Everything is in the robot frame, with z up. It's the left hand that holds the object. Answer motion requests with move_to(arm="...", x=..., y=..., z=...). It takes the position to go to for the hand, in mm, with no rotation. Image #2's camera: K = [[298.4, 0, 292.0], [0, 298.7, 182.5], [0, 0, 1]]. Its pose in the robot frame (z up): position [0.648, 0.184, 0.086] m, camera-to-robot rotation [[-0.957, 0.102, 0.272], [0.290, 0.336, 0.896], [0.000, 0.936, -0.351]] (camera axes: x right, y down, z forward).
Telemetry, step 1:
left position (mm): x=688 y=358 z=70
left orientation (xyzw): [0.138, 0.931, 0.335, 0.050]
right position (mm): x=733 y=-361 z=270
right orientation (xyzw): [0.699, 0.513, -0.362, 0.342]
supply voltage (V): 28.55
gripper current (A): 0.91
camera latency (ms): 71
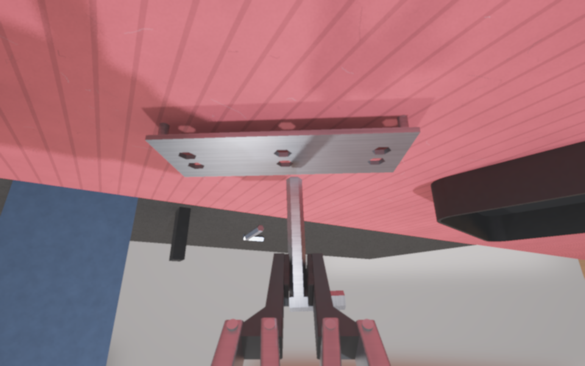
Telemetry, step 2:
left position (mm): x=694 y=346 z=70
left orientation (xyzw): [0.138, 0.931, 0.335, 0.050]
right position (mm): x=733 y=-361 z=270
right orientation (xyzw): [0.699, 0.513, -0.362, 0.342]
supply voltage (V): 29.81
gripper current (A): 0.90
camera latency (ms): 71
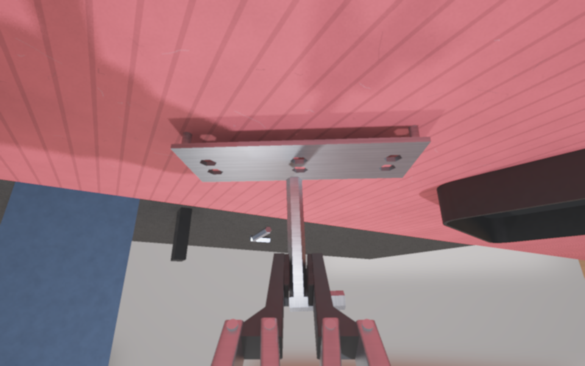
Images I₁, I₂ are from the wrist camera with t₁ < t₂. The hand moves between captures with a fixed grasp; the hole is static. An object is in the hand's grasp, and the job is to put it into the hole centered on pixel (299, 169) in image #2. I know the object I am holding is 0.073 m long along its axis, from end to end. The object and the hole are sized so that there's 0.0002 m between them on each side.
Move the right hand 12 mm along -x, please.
move_to(arm="right", x=721, y=-361, z=270)
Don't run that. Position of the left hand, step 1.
x=688 y=358 z=70
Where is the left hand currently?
x=694 y=346 z=70
